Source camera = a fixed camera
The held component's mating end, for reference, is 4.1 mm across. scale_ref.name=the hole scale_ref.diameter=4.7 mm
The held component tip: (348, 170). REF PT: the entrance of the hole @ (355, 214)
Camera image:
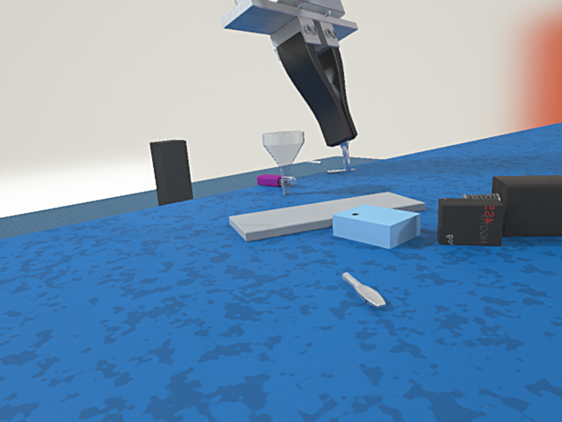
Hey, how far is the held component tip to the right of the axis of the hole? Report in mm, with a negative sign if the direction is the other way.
-4
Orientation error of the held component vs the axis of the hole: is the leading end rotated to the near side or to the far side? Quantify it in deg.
Unclear from this view: probably between 7.0 degrees to the near side and 26.0 degrees to the far side. I'd look again from closer, or from another side.
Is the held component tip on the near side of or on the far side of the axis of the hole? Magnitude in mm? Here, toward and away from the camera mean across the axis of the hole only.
Unclear from this view: probably between 7 mm to the near side and 5 mm to the far side. A closer look or another angle would help.
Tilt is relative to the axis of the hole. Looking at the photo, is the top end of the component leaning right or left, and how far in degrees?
Left, 6.5°
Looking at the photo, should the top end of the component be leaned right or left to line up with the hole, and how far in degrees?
Right, 6.5°
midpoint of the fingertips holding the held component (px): (343, 143)
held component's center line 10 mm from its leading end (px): (346, 155)
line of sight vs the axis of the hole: 74.8 degrees
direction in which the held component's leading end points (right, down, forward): [0.17, 0.97, 0.17]
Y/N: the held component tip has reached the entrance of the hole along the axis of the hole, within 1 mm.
no
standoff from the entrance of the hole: 29 mm
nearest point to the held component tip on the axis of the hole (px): (354, 171)
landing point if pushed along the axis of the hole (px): (349, 213)
